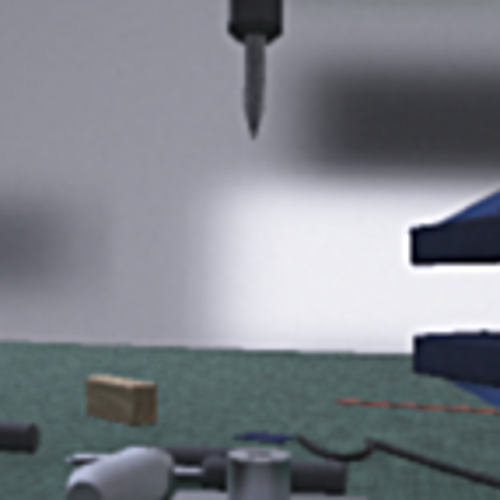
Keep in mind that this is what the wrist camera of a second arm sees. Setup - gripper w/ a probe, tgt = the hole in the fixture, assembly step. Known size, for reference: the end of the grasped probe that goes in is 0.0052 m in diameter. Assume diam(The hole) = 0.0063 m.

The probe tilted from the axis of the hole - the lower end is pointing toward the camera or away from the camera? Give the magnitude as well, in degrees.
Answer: Hard to tell from this view: probably between 24° toward and 6° away. A closer look or another angle would help.
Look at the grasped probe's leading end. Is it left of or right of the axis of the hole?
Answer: left
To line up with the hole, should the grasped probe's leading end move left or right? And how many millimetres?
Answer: right, 3.1 mm
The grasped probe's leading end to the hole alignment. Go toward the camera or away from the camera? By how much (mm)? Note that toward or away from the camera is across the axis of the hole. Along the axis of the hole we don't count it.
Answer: Hard to tell from this view: probably between 9.0 mm toward and 10.0 mm away. I'd look again from closer, or from another side.
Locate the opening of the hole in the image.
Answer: [259, 454]
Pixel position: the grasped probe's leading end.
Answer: [253, 138]
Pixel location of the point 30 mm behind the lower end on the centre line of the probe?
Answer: [255, 27]
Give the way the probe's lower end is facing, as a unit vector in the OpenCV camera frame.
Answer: [0.00, 1.00, -0.08]
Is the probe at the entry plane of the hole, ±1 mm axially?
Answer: no
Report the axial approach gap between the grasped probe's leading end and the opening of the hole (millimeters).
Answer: 75.9 mm
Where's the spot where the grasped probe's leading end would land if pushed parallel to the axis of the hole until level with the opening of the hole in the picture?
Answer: [246, 453]
